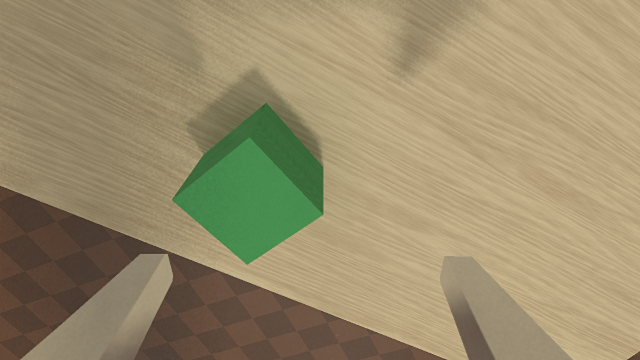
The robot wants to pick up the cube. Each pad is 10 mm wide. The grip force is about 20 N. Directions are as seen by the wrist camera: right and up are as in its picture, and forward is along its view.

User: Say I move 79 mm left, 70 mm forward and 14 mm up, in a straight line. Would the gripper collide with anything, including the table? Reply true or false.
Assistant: true
